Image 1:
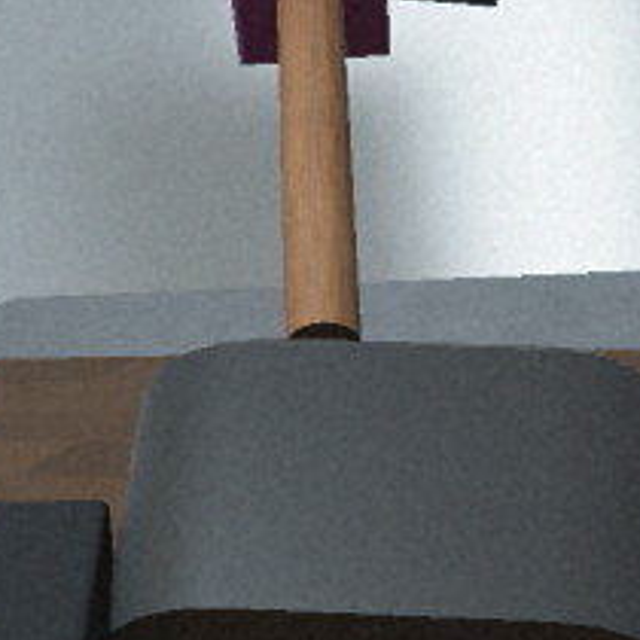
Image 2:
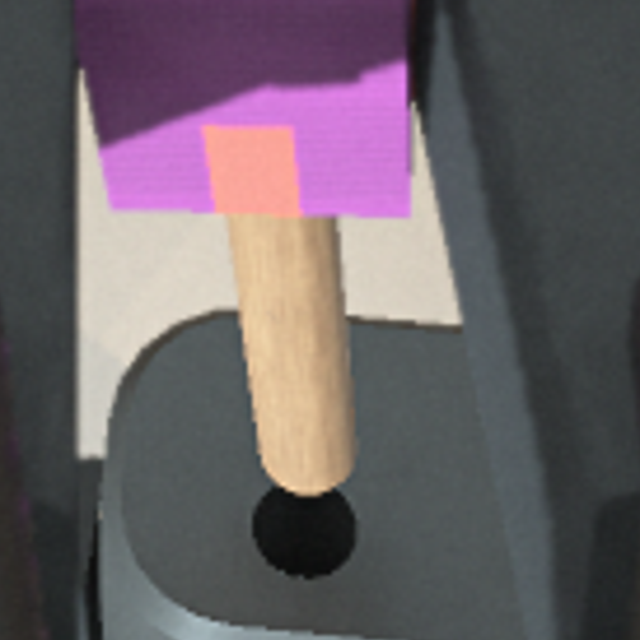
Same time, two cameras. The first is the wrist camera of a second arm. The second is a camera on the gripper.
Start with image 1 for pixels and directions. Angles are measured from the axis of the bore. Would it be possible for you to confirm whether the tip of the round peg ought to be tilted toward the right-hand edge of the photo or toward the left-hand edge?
It ought to be tilted toward the left-hand edge.
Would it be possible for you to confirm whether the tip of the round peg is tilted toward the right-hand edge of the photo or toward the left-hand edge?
It is tilted toward the right-hand edge.
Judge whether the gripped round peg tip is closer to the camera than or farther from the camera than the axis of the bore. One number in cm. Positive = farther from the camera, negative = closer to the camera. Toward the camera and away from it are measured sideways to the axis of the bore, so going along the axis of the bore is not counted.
0.19
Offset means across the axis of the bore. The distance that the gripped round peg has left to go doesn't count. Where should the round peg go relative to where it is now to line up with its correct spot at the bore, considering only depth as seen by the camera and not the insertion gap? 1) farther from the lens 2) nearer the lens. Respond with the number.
2
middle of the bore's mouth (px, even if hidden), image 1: (318, 396)
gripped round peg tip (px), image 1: (323, 346)
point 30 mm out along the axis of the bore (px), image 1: (349, 70)
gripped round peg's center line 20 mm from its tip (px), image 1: (315, 130)
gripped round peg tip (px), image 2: (308, 448)
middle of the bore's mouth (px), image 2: (304, 527)
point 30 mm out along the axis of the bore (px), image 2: (341, 244)
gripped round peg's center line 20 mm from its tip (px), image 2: (286, 257)
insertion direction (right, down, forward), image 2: [0.01, 0.67, 0.74]
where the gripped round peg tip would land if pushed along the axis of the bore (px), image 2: (302, 494)
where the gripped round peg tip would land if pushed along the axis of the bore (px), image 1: (316, 414)
